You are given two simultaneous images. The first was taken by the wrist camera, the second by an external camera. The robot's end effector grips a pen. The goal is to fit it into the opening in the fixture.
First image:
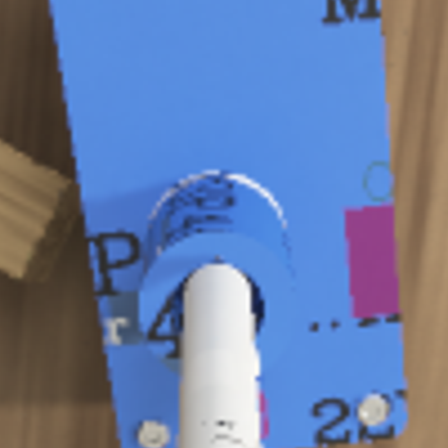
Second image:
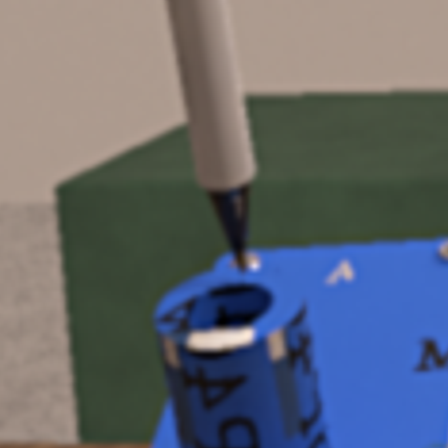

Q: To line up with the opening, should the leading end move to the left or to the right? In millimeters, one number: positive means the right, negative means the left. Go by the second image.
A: -2.7
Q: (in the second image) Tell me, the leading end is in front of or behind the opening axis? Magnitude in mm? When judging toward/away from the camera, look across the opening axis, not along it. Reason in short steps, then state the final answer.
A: The second image: leading end at (243, 272), opening at (230, 306)
The first image: leading end at (216, 258), opening at (217, 310)
Let g be the gap along the axis, d the offset away from the second image's camera, and s the offset to the right in the second image
s ≈ 2.7 mm
In the second image it looks 4.3 mm out along the axis: 0.86 g + 0.51 d = 4.3
In the first image it looks -6.7 mm out along the axis: 0.31 g - 0.88 d - 0.35 s = -6.7
Solving: g = 0.9 mm, d = 6.9 mm
=> Behind, 6.9 mm
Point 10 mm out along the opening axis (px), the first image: (218, 334)
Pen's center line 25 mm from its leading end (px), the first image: (217, 318)
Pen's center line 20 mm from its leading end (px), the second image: (222, 152)
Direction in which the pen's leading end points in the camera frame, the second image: [0.10, 0.93, 0.36]
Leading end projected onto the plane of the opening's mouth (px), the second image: (244, 278)
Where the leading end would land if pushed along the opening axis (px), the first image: (216, 256)
